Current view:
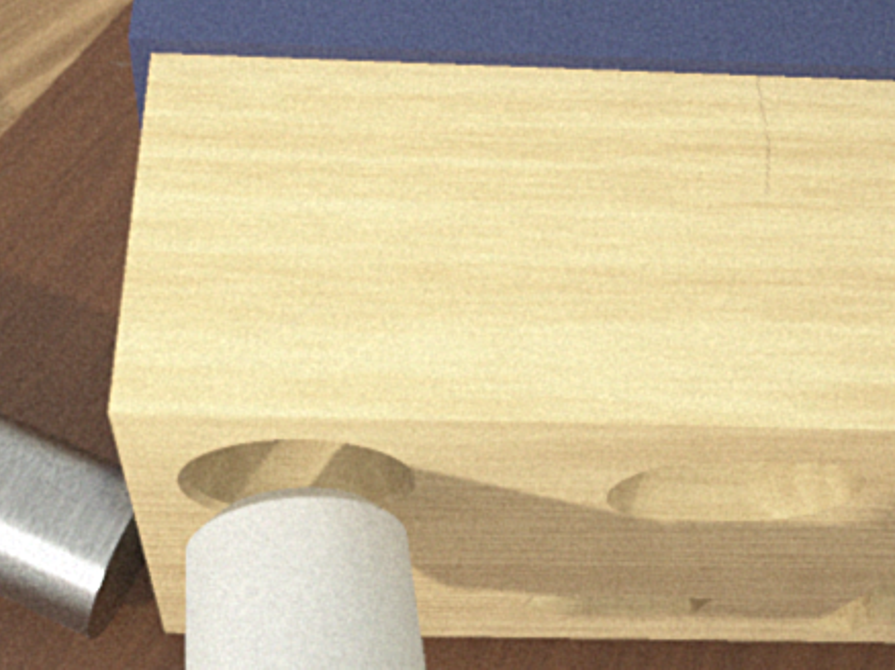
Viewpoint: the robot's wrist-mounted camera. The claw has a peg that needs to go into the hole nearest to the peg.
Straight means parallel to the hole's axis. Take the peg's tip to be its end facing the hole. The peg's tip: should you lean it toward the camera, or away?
toward

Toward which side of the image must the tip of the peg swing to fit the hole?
Right

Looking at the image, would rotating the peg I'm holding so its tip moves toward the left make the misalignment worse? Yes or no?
Yes
